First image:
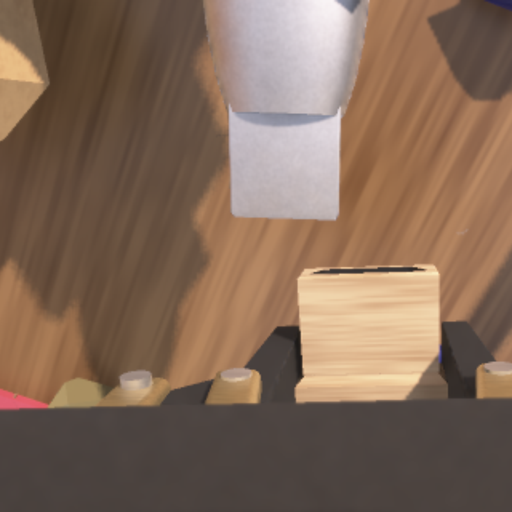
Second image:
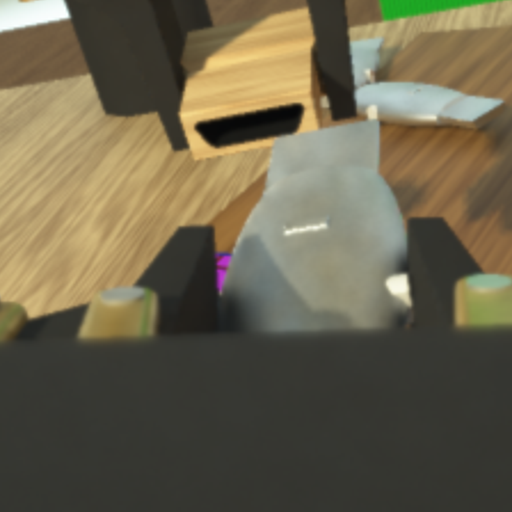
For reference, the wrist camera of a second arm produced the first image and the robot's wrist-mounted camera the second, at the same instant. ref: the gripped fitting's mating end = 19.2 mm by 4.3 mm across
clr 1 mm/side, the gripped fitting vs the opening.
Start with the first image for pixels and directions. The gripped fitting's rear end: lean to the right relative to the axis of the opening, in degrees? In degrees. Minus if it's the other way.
4

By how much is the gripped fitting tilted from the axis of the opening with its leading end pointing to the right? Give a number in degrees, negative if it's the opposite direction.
-4

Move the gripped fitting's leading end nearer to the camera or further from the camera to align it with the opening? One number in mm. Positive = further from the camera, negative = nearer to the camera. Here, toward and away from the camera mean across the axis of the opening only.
-1.2

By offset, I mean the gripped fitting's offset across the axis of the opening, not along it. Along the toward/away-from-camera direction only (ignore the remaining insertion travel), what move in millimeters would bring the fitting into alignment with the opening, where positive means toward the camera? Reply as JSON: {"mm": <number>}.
{"mm": 1.2}
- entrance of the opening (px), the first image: (368, 270)
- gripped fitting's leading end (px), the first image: (285, 217)
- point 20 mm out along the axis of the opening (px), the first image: (364, 155)
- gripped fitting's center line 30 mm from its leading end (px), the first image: (285, 32)
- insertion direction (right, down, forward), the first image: [0.04, 0.95, 0.31]
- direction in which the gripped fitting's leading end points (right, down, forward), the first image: [-0.03, 0.95, 0.31]
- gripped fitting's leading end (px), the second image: (328, 138)
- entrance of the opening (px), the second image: (251, 126)
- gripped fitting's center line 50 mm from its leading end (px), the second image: (310, 318)
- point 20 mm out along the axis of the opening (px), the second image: (246, 182)
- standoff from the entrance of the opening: 10.0 mm
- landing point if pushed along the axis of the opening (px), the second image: (327, 112)
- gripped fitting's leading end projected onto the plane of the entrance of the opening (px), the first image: (289, 272)

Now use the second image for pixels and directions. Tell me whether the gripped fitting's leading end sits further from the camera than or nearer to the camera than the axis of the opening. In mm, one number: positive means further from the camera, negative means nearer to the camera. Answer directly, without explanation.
-3.6

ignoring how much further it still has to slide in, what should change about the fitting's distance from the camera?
make it farther

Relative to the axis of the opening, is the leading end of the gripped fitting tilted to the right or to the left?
right

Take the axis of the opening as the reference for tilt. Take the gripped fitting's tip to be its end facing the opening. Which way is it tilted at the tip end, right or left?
right
